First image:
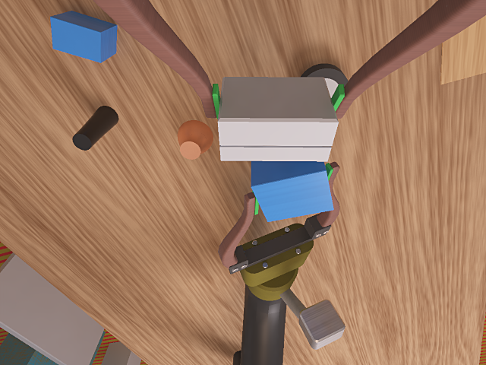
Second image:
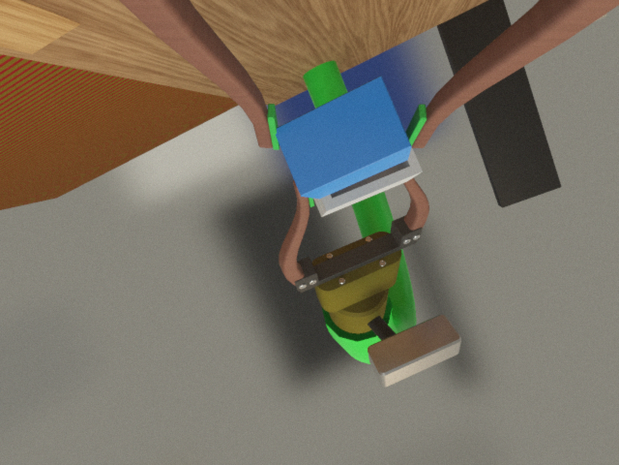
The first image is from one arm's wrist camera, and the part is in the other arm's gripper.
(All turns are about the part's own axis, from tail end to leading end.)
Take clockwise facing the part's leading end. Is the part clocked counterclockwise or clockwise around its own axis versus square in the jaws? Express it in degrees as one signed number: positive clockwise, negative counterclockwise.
+23
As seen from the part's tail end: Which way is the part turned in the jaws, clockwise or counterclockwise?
Counterclockwise
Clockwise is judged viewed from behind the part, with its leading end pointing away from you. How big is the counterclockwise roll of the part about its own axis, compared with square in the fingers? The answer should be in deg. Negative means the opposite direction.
+23
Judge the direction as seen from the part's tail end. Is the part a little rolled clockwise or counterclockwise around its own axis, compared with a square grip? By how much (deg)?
23° counterclockwise
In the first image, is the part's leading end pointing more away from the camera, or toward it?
Toward
